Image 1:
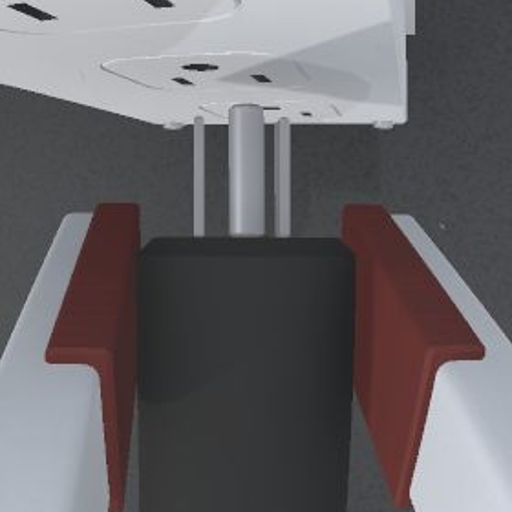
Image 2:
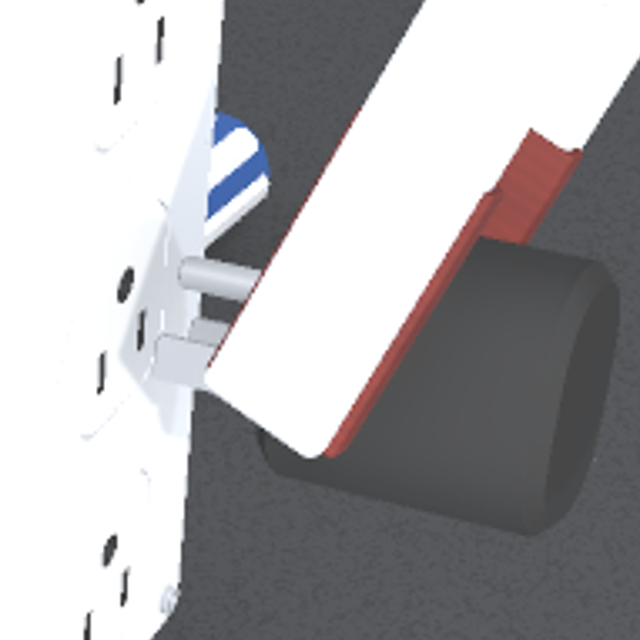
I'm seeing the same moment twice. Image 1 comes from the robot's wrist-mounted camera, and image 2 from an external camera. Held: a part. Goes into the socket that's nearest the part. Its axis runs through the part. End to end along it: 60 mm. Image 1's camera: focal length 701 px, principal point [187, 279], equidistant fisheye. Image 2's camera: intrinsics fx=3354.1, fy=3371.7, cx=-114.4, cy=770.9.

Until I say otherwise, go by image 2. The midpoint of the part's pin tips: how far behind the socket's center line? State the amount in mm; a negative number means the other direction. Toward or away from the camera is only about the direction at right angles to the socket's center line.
3.6

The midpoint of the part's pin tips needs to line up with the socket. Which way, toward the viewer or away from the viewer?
toward

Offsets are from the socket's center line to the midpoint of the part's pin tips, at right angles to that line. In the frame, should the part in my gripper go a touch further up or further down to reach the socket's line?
down

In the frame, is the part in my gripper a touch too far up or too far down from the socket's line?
up

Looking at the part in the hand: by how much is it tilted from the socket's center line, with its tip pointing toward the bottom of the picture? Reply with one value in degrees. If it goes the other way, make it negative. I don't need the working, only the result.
3

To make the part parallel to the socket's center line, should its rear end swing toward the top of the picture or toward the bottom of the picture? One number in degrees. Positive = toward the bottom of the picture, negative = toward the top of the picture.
3

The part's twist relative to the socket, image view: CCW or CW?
CW

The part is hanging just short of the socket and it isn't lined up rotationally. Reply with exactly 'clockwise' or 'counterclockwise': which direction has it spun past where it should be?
clockwise
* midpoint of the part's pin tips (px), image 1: [242, 113]
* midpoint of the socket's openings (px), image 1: [212, 74]
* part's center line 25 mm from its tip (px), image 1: [243, 285]
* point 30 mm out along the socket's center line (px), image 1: [210, 275]
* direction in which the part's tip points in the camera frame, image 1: [0.00, -1.00, -0.06]
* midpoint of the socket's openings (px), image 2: [123, 320]
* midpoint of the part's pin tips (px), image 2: [177, 311]
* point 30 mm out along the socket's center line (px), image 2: [317, 379]
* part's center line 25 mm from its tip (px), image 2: [342, 349]
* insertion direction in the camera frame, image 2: [-0.87, -0.32, 0.37]
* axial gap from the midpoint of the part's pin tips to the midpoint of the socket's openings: 6.1 mm
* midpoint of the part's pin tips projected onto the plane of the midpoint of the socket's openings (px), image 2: [139, 300]
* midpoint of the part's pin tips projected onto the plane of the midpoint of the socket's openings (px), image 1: [243, 72]

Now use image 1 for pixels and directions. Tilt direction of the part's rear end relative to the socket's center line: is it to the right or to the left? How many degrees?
right, 1 degree
